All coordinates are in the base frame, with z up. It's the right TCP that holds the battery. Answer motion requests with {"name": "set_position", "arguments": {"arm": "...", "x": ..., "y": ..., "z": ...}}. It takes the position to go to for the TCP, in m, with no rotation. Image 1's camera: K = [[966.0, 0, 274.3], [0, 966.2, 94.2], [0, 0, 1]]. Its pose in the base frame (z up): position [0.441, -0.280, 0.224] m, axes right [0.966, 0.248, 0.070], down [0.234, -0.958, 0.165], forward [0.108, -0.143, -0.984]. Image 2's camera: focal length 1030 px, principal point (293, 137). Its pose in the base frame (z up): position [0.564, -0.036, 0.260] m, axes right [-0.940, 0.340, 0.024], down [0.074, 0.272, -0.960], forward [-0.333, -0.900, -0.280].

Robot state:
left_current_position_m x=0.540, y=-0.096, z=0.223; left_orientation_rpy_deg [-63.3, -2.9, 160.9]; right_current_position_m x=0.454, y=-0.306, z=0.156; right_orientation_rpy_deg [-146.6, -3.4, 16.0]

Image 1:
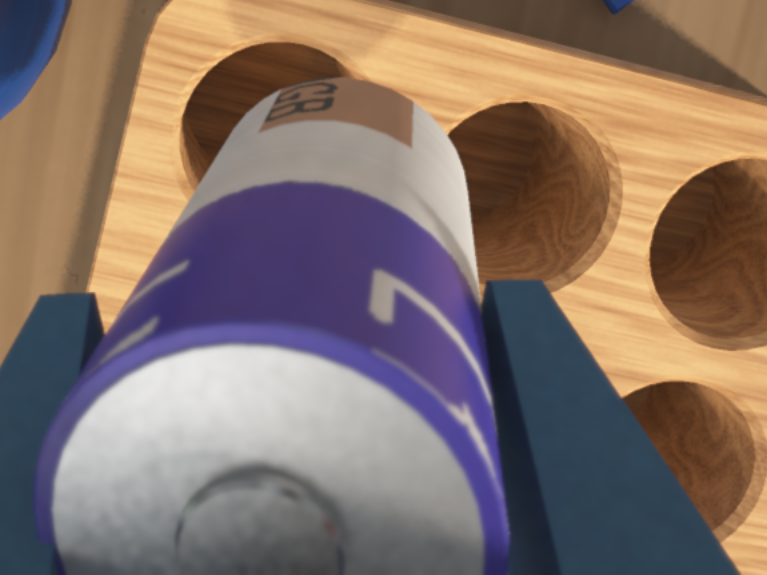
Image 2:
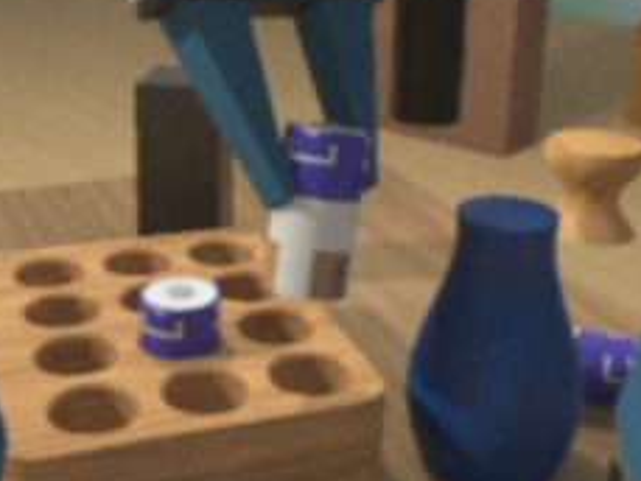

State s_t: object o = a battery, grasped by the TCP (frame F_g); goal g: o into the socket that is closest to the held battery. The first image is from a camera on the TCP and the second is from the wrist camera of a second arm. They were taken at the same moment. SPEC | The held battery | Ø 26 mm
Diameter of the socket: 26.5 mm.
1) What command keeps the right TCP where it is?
{"name": "set_position", "arguments": {"arm": "right", "x": 0.454, "y": -0.306, "z": 0.156}}
